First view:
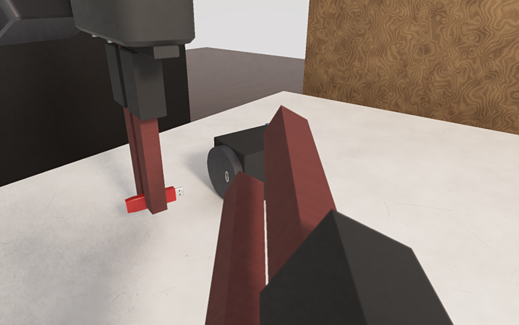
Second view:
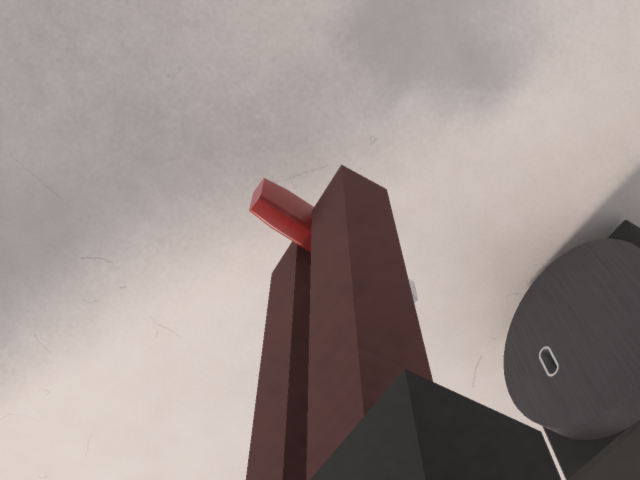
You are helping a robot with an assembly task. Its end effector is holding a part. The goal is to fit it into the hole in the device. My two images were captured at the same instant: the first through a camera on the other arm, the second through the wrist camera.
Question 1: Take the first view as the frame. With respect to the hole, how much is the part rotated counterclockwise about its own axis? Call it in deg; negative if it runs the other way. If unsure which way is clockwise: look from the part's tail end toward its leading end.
-1
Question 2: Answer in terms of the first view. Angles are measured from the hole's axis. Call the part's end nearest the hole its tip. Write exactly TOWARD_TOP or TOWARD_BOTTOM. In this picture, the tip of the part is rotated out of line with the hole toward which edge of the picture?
TOWARD_BOTTOM
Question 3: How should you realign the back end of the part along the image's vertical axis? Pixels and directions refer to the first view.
Tilt it down
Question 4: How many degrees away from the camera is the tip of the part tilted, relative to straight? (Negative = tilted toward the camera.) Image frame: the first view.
-5°
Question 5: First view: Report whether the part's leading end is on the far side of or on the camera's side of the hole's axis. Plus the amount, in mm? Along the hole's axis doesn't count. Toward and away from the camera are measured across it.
0 mm
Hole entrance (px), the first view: (227, 176)
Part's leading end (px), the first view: (183, 190)
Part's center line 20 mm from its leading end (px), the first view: (159, 197)
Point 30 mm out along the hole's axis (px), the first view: (197, 186)
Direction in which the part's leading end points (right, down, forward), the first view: [0.85, -0.22, 0.48]
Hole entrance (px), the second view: (548, 361)
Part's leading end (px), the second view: (413, 293)
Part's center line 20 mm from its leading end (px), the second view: (347, 251)
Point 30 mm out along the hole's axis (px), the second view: (456, 314)
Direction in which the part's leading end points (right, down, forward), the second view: [0.81, 0.51, 0.28]
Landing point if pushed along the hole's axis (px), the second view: (548, 360)
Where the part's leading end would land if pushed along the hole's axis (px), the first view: (227, 176)
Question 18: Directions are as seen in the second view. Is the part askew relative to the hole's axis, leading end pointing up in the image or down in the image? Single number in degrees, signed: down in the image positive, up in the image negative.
5
